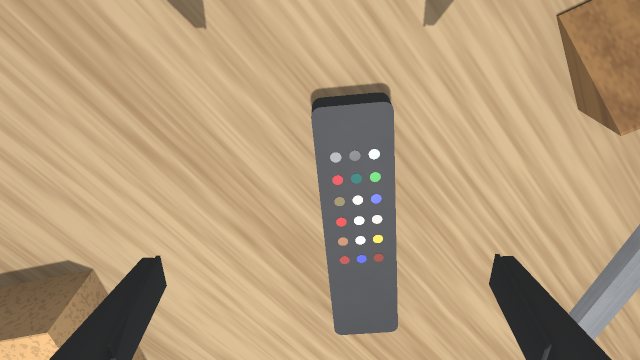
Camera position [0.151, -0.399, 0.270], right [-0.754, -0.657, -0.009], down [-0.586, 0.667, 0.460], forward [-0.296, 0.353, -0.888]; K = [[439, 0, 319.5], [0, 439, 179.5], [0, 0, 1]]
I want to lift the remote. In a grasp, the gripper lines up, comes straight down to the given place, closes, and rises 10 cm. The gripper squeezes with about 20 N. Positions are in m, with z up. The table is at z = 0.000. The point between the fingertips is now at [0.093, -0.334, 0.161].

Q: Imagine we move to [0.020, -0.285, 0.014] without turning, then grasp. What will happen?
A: It's held firmly, and lifts cleanly.

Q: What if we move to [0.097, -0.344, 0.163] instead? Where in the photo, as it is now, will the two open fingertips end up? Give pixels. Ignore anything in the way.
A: [168, 246] and [512, 244]

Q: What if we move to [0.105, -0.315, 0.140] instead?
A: [125, 244] and [408, 243]

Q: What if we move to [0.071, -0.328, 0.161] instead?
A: [209, 314] and [519, 313]

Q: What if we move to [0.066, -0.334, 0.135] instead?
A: [245, 262] and [512, 261]

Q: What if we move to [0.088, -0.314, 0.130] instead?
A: [173, 255] and [433, 254]

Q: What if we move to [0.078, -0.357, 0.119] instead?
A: [262, 185] and [526, 183]
